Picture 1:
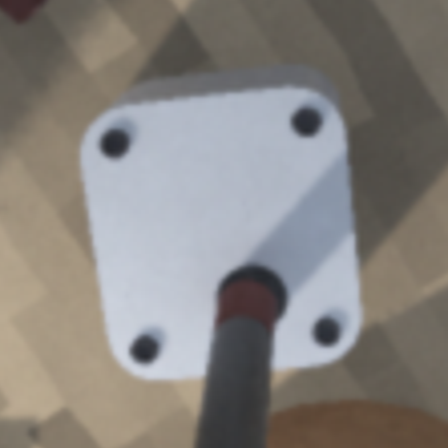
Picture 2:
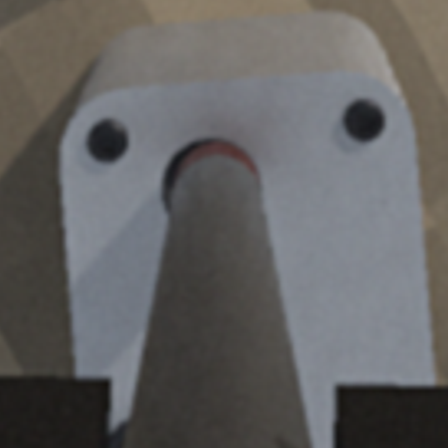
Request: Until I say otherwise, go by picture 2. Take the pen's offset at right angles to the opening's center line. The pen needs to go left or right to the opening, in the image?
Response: Left

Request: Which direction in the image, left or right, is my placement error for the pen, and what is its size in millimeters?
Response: Right, 1 mm

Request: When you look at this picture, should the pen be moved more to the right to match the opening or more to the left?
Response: left

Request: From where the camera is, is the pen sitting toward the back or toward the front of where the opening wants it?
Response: front

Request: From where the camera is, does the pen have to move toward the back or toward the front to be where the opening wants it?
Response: back

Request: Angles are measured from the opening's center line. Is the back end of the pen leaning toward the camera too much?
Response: Yes
